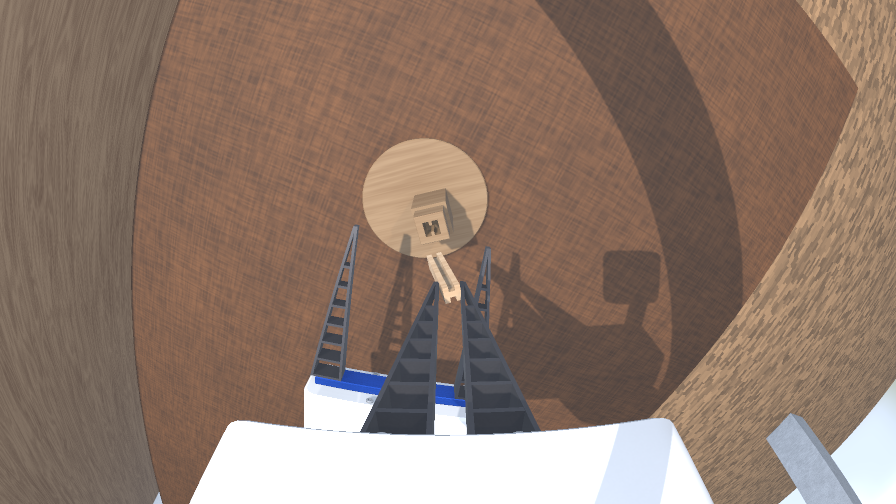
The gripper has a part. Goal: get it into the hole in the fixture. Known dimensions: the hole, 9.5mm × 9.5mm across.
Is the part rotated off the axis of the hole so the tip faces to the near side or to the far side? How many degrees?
4.5 deg to the far side
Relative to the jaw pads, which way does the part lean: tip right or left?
Left
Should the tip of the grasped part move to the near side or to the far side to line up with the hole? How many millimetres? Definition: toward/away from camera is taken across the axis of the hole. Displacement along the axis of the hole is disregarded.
9.7 mm to the near side
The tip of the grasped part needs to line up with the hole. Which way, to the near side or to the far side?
Near side
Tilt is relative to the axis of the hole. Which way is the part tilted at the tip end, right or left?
Left
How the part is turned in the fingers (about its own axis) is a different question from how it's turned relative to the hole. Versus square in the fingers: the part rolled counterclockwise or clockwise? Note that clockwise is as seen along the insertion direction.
Counterclockwise
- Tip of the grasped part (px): (435, 260)
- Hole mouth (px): (431, 228)
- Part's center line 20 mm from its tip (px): (442, 275)
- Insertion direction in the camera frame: [0.00, -0.42, 0.91]
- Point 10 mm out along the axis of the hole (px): (431, 234)
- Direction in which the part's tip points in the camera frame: [-0.22, -0.36, 0.91]
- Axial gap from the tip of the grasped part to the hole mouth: 23.8 mm
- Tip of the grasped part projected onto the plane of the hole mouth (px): (436, 243)
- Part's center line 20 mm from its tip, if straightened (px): (434, 277)
